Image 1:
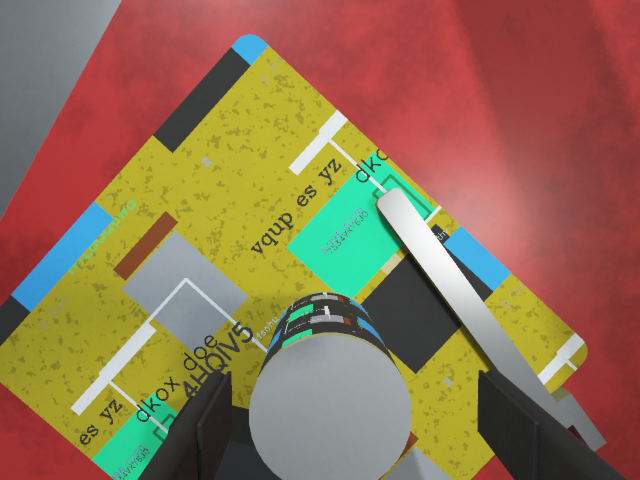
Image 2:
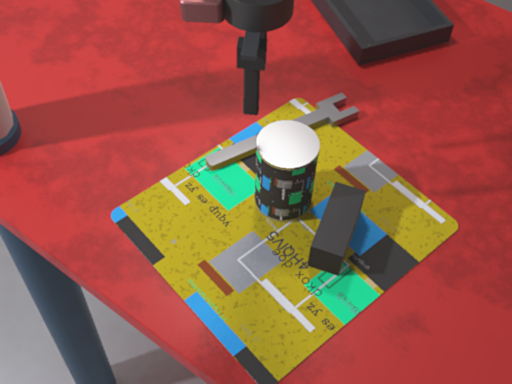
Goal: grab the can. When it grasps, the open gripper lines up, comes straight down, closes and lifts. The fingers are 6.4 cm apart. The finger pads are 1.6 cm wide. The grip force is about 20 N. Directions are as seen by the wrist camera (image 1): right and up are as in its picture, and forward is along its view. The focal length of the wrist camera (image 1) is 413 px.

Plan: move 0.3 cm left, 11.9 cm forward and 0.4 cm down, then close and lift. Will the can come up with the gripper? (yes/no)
no

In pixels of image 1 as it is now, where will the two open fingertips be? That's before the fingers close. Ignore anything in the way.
(273, 324) and (390, 323)

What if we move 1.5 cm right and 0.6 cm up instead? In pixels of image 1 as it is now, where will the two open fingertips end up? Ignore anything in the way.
(289, 378) and (534, 376)

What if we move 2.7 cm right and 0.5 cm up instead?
(336, 382) and (580, 381)
